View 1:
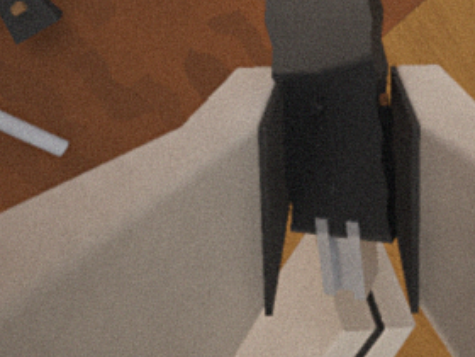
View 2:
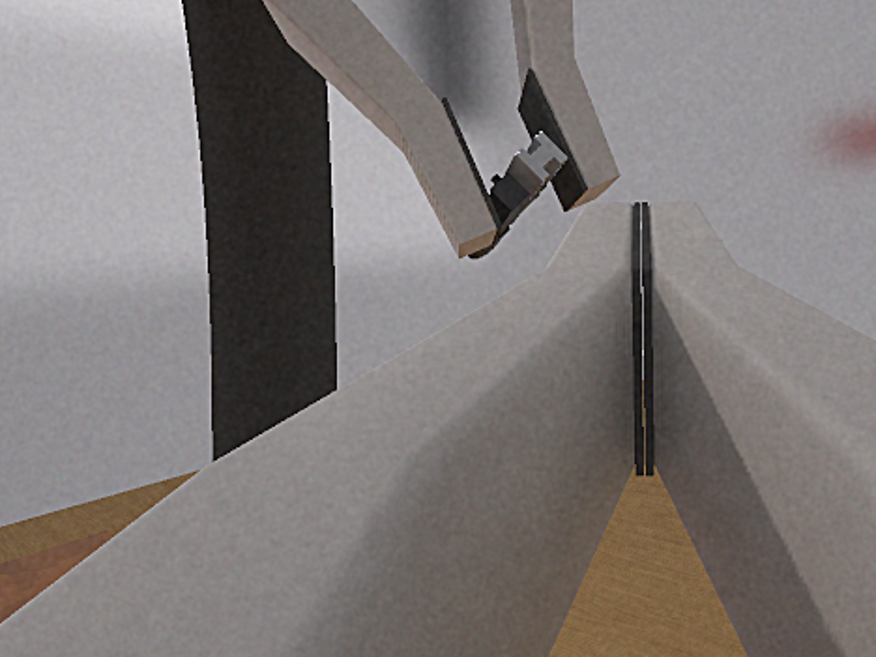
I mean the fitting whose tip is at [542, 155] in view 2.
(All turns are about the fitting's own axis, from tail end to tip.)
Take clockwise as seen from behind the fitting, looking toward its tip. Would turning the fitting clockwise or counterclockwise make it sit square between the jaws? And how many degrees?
Counterclockwise, 21.4°
